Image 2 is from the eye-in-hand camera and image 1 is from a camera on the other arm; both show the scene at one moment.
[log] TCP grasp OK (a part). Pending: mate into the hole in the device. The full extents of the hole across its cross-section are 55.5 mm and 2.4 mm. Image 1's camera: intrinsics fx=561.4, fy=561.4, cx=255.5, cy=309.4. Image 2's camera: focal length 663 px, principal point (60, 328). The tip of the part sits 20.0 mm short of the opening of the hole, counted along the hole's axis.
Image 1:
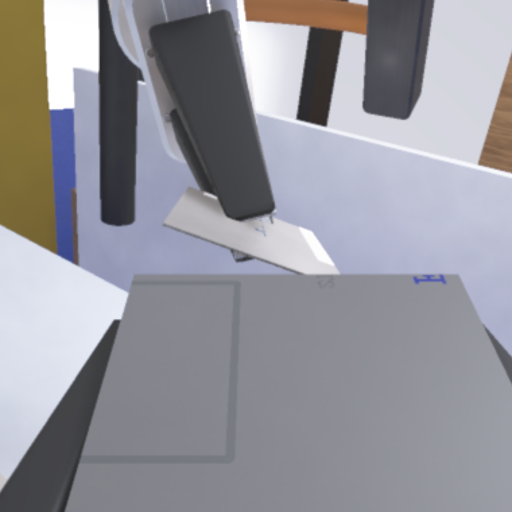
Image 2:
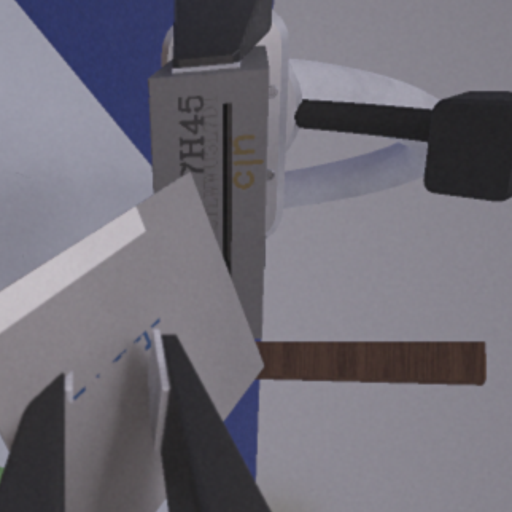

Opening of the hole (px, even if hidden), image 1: (303, 307)
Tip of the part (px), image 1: (259, 258)
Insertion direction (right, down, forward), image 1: [0.00, 0.63, -0.78]
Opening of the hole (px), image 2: (227, 209)
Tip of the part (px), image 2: (227, 272)
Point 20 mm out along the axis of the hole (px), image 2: (224, 232)
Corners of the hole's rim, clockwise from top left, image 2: (222, 103), (232, 102), (231, 302), (222, 302)
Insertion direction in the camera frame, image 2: [0.25, -0.44, 0.86]
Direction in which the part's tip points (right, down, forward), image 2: [0.57, -0.44, 0.70]
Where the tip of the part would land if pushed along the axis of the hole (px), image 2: (230, 246)
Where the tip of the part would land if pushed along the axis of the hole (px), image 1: (259, 305)
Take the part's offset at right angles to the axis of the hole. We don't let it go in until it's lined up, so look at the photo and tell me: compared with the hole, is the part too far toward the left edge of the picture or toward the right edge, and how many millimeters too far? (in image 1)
Toward the left edge, 10.5 mm
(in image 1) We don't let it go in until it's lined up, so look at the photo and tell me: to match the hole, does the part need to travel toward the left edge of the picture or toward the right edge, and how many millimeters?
Toward the right edge, 10.5 mm
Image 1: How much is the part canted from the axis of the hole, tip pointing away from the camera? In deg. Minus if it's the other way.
-20
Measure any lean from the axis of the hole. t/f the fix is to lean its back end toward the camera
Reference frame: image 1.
true
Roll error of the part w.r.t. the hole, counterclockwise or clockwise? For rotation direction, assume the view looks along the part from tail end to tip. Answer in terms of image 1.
Counterclockwise
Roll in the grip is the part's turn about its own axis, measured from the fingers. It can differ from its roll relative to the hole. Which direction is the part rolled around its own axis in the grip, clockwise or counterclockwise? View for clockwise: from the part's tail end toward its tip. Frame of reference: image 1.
Counterclockwise
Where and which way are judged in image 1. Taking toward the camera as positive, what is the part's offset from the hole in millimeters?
1.5 mm
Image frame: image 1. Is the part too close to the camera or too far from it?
Too close
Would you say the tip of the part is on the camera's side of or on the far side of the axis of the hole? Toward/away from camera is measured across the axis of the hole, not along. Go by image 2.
Far side
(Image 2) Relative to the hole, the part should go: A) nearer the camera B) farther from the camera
A
